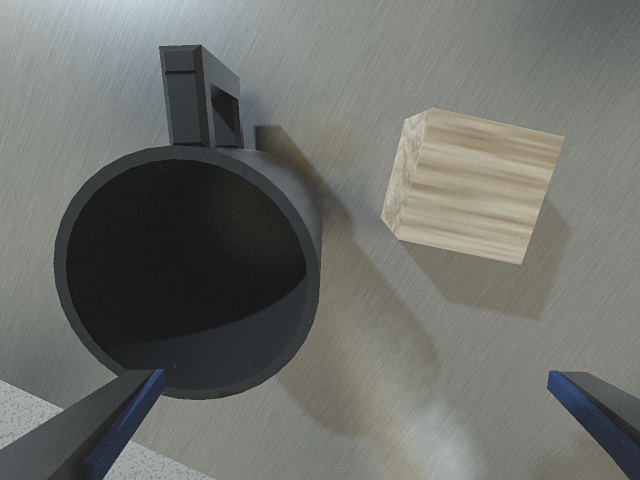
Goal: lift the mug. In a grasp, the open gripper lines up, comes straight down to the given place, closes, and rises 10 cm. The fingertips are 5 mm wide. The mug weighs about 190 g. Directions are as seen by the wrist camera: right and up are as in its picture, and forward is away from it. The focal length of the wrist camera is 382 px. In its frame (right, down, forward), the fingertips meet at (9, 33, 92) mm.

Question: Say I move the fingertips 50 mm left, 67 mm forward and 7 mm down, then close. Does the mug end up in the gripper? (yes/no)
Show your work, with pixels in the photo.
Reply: Open fingertips: (111, 337) and (330, 338)
Their height above the table: 39 mm
Way in: clear.
The fingers overlap it by 44 mm from their tips.
They meet a corner or a slope.
That's too steep for friction to hold.
Answer: no

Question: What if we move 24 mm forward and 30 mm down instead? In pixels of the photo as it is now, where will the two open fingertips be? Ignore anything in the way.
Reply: (197, 449) and (500, 451)

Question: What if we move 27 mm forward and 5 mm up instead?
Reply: (201, 329) and (495, 330)

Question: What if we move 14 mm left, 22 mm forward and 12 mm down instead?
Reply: (149, 391) and (455, 393)
